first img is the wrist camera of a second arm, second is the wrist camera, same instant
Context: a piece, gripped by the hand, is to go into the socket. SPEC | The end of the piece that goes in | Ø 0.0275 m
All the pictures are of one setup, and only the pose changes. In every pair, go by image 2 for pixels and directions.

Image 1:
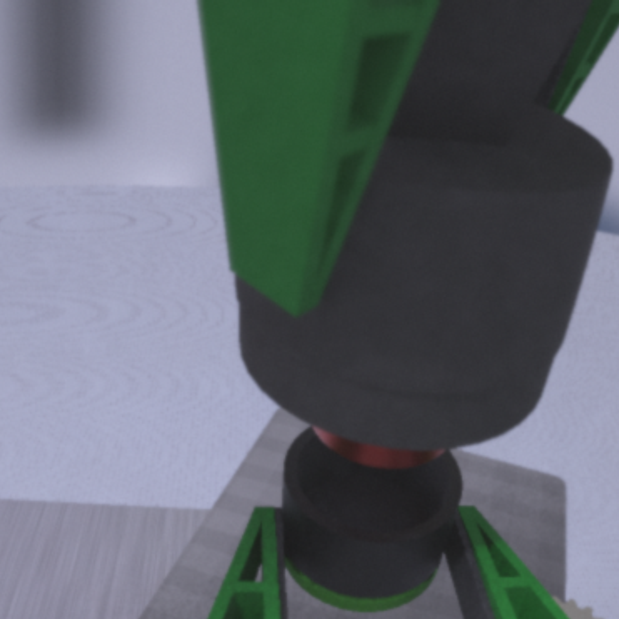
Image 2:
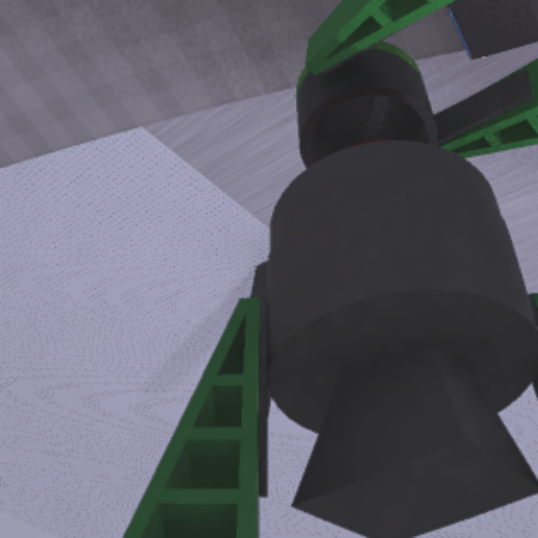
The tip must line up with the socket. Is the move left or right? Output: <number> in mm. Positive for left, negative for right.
+0.4
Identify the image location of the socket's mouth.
(369, 144)
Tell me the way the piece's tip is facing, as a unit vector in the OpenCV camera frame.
[0.01, -0.77, 0.64]
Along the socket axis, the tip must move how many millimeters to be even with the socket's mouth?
14.3 mm

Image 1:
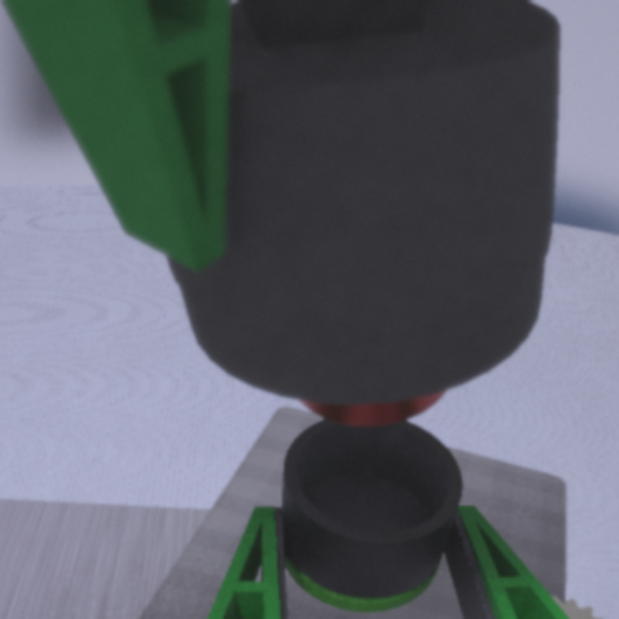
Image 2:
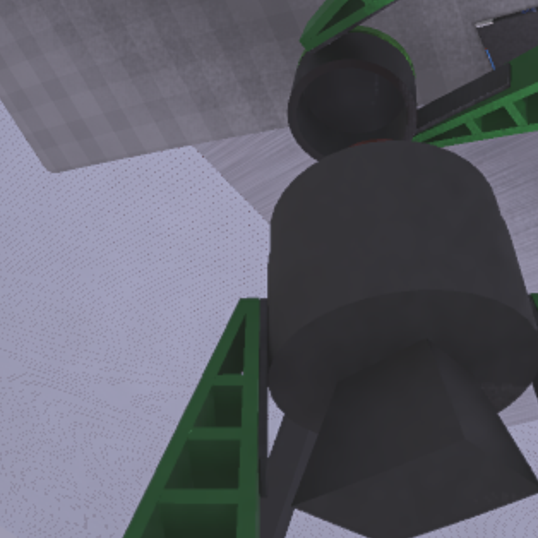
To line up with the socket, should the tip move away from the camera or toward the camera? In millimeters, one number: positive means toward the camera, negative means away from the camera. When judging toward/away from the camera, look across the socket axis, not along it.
-0.3
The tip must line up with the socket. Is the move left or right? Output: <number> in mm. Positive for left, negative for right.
+7.5
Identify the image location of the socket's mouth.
(352, 117)
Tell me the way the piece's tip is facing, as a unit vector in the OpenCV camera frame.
[0.01, -0.77, 0.64]
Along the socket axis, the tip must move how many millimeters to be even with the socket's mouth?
29.4 mm
